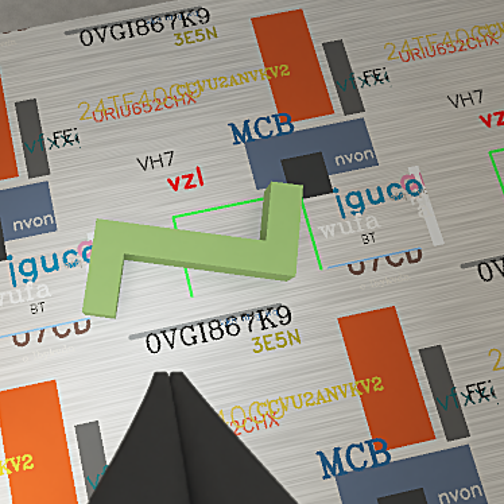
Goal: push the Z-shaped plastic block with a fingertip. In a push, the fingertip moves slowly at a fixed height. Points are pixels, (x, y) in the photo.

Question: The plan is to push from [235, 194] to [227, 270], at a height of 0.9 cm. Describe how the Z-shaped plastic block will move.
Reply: It slides, and turns clockwise by about 20° (seen from above).
